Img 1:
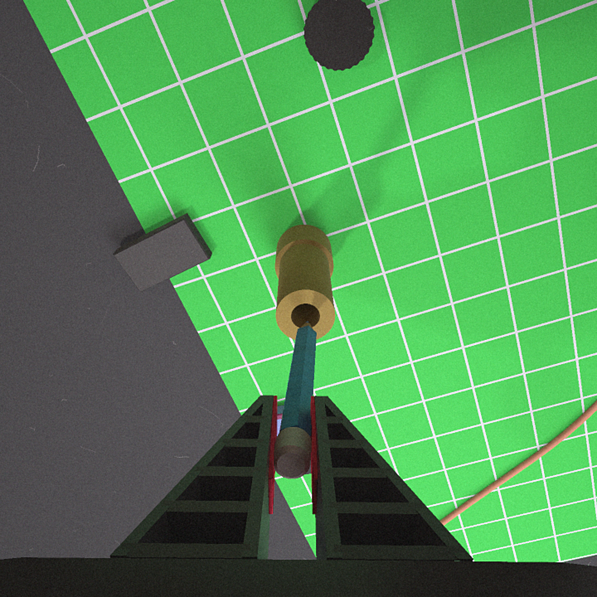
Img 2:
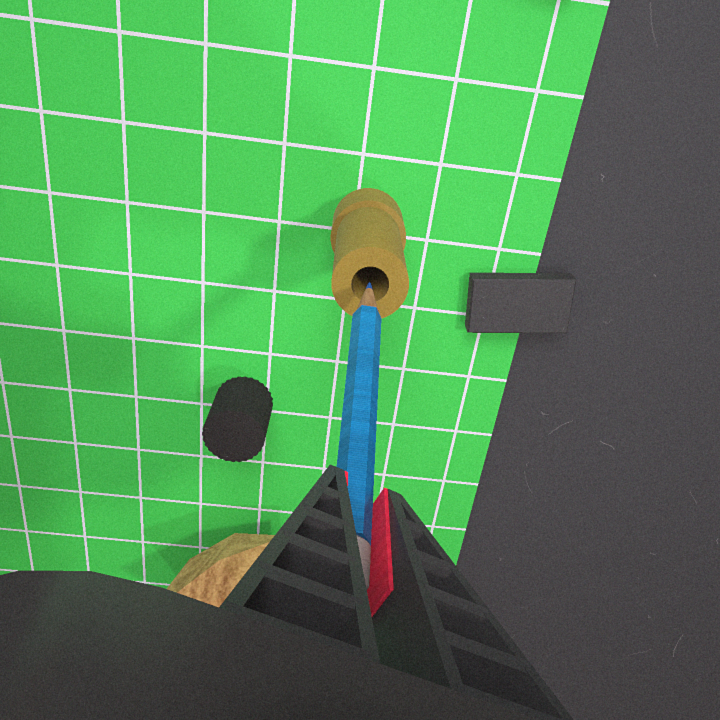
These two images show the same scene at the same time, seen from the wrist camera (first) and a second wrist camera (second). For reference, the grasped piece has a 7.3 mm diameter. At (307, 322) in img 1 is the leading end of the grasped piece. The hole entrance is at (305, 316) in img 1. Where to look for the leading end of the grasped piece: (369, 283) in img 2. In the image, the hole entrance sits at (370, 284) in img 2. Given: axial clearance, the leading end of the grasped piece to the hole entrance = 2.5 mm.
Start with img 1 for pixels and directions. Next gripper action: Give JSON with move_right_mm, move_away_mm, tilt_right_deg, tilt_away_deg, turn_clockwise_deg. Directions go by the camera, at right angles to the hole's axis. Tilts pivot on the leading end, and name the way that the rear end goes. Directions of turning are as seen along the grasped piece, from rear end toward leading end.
{"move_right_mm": -0.7, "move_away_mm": -1.0, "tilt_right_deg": 3, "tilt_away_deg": 13, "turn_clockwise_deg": 0}
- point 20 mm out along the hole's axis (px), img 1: (306, 347)
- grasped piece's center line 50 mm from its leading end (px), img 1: (300, 380)
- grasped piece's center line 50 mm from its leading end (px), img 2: (359, 417)
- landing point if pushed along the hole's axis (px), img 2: (369, 280)
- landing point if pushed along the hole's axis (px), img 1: (307, 318)
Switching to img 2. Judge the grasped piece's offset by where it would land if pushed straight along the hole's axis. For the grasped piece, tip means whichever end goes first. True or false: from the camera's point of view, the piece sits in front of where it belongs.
True
